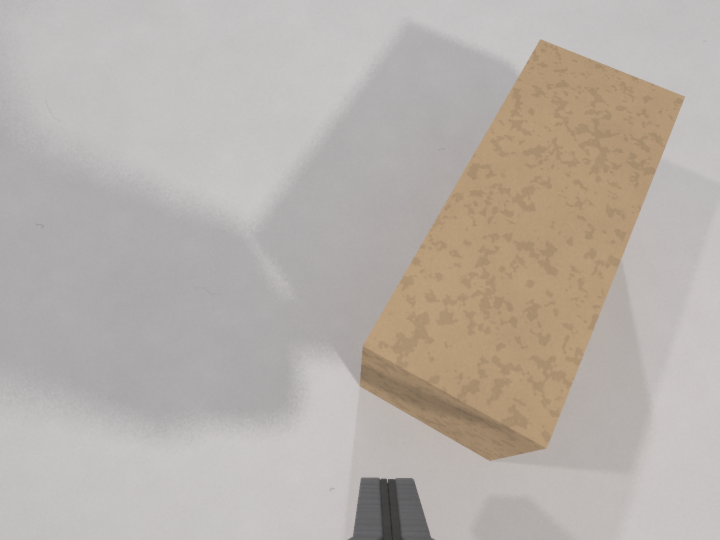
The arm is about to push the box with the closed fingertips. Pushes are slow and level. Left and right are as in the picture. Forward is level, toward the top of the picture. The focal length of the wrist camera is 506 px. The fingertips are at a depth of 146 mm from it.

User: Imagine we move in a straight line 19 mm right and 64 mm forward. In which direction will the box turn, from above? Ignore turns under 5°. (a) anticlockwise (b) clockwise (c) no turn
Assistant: b

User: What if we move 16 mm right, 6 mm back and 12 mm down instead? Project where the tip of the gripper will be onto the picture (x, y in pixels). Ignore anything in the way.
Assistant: (436, 521)

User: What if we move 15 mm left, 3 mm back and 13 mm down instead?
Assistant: (336, 511)

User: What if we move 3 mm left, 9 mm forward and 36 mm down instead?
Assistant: (370, 473)

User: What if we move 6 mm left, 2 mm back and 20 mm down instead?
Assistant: (364, 509)

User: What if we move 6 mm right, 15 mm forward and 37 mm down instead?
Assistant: (395, 455)

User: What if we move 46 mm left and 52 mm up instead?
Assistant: (166, 508)
